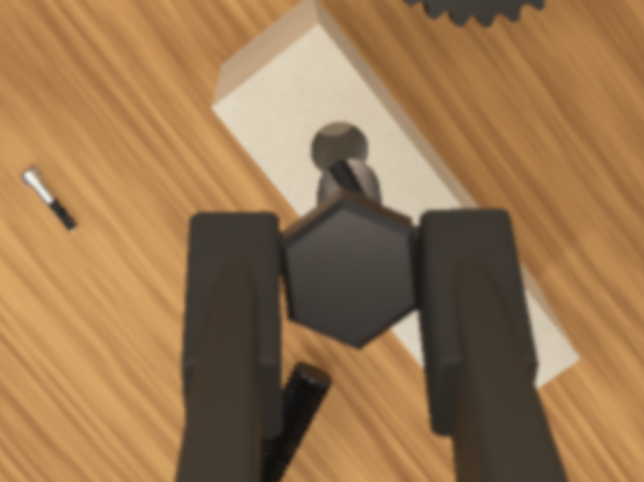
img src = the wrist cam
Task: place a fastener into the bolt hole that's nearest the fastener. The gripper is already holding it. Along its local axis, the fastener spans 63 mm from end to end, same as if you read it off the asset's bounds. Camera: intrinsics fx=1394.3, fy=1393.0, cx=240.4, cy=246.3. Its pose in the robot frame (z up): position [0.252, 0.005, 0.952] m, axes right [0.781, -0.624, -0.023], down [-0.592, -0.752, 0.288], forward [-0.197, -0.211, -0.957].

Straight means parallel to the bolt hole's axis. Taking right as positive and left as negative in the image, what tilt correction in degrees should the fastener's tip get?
-2.9°
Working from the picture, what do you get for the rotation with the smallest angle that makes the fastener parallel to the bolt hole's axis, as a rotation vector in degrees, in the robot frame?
[6, -1, 0]
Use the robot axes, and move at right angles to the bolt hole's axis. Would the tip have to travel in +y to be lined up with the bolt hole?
no
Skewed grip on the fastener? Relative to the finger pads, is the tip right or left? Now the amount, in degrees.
2.8 degrees right
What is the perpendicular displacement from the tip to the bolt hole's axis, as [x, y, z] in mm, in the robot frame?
[-1.5, -2.6, 0.0]
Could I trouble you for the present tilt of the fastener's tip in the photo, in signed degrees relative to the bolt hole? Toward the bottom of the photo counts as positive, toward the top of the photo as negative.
+5.2°
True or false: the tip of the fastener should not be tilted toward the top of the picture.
False
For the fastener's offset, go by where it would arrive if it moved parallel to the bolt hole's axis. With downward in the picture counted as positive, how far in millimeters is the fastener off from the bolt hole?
-3 mm
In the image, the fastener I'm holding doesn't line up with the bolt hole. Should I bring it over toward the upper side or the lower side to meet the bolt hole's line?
lower
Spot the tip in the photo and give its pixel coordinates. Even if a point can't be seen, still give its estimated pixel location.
x=349, y=189
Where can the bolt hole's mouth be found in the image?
x=339, y=150
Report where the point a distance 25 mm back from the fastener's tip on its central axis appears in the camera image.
x=349, y=217
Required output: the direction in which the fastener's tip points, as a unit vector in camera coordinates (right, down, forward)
[0.07, -0.20, 0.98]
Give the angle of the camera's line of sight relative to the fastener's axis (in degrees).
9.1
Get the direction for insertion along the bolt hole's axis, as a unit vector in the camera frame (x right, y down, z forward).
[0.02, -0.29, 0.96]
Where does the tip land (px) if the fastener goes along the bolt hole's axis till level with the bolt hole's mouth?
x=337, y=134
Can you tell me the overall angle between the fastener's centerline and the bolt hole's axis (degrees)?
6.0
